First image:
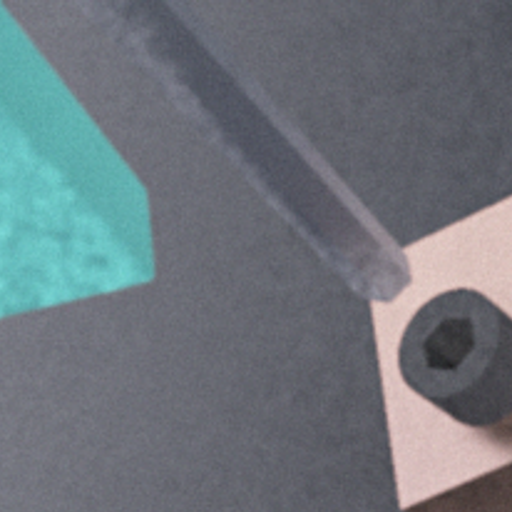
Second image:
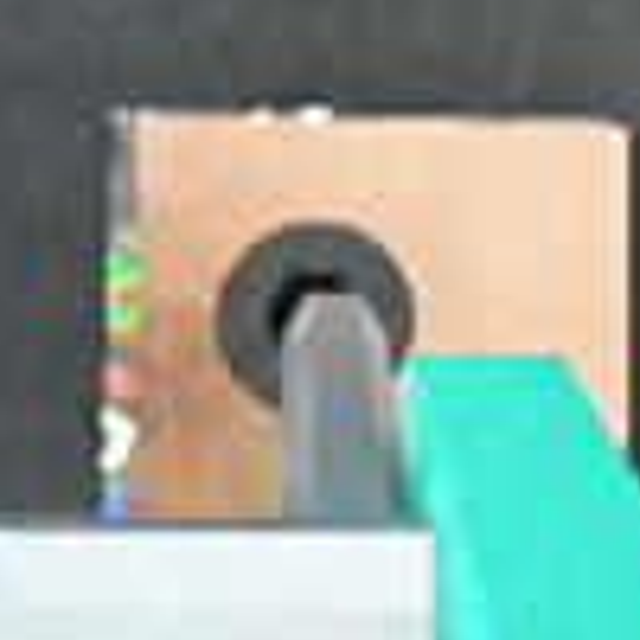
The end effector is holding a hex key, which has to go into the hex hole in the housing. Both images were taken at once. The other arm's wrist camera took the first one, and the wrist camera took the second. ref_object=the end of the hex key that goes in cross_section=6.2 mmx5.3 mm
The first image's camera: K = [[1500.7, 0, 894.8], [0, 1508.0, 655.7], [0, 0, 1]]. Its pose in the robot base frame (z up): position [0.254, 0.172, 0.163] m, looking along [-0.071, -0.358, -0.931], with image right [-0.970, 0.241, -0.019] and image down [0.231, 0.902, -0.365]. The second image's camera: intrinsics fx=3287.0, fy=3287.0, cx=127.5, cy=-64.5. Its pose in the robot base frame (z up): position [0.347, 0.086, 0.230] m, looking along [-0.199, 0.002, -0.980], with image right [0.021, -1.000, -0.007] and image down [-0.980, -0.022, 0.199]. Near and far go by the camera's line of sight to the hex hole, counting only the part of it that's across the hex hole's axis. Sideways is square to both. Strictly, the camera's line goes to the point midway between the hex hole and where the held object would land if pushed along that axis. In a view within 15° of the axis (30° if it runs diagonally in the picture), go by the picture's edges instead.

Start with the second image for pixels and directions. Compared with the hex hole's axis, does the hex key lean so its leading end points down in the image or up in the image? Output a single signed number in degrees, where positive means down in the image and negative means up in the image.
-10
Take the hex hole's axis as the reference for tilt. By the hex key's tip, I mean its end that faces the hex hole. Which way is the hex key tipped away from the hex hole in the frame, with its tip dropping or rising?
rising
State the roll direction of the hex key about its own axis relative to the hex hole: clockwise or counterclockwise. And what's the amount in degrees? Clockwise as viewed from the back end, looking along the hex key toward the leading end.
1° counterclockwise
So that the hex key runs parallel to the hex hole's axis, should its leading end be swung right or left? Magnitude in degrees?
3° left
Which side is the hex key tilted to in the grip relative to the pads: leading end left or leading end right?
Right
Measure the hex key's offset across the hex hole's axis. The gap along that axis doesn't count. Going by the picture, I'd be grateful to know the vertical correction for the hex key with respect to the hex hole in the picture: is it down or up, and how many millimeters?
Up, 1.2 mm
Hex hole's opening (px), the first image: [447, 342]
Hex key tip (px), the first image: [387, 279]
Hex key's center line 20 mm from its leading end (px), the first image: [276, 158]
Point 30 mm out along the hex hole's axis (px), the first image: [242, 184]
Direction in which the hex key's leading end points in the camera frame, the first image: [0.16, 0.28, 0.95]
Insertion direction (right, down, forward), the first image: [0.33, 0.27, 0.90]
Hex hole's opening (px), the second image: [316, 318]
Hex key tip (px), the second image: [334, 336]
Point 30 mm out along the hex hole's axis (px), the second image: [348, 311]
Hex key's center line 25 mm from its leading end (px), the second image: [340, 415]
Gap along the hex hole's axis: 11.6 mm
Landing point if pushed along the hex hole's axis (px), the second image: [323, 338]
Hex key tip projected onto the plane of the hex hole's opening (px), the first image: [457, 334]
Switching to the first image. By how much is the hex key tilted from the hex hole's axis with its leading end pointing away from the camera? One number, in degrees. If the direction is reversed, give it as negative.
8
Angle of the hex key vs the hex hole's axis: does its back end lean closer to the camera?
Yes
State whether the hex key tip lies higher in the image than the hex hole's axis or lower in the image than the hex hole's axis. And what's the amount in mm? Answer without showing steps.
1.2 mm higher
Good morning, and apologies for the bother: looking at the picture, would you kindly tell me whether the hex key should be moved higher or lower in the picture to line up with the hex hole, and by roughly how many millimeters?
Lower, by 1.2 mm
